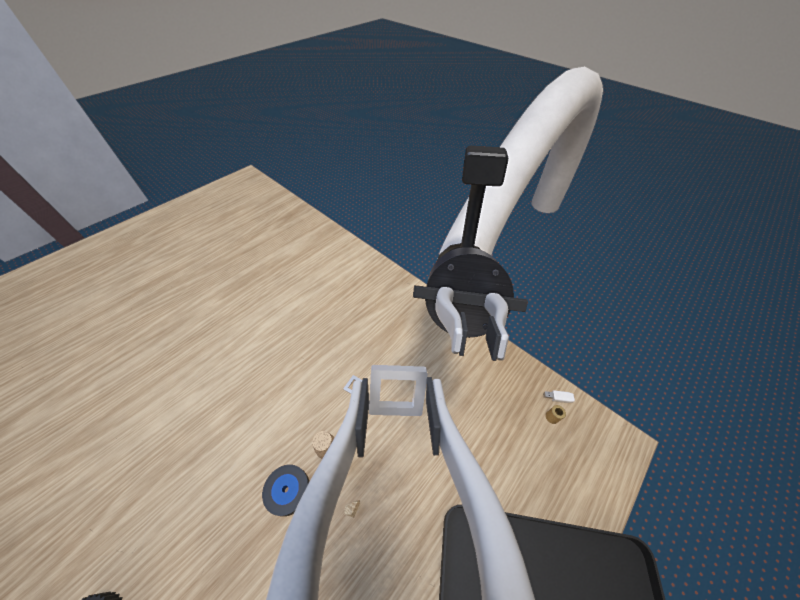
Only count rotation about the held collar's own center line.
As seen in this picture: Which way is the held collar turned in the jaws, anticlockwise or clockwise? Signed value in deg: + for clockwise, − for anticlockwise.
5.1
